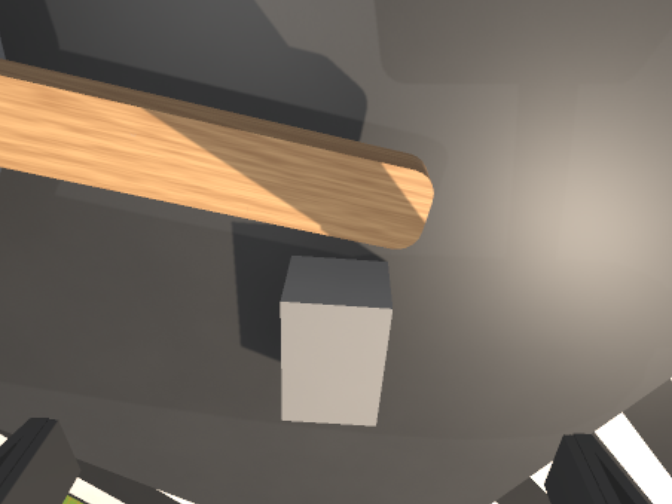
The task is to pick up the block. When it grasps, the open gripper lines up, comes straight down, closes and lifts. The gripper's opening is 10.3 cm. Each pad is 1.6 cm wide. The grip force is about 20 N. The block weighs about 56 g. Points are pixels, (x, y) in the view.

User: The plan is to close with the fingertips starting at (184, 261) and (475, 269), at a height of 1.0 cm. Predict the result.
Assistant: It's held firmly, and lifts cleanly.
